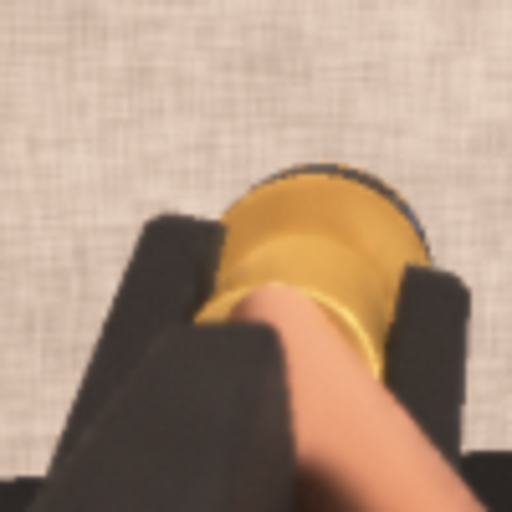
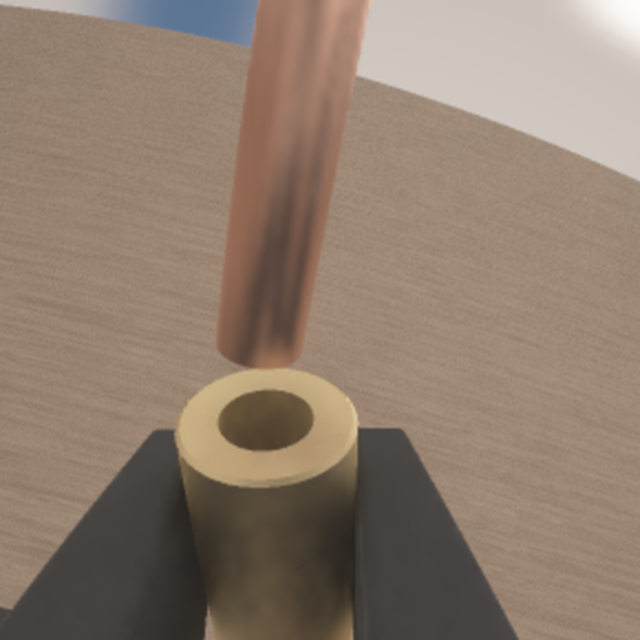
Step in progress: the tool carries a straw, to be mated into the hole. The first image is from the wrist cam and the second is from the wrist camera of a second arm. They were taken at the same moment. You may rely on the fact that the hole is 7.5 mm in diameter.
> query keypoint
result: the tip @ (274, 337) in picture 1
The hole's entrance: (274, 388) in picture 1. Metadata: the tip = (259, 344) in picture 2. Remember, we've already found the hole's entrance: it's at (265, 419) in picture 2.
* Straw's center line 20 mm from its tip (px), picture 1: (311, 397)
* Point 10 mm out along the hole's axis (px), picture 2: (258, 309)
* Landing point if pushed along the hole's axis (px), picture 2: (262, 386)
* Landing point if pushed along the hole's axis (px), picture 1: (279, 327)
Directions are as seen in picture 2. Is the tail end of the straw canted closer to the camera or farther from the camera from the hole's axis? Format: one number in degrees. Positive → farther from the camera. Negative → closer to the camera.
1
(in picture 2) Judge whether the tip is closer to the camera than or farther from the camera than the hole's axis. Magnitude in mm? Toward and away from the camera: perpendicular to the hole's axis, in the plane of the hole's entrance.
4 mm farther
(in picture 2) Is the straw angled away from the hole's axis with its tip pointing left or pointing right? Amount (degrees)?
10° left
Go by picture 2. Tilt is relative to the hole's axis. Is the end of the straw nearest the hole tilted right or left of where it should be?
left
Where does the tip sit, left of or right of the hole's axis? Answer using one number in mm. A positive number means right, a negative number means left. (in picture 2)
0
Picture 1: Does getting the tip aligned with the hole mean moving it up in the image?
No
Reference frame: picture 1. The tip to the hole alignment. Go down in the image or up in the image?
Down
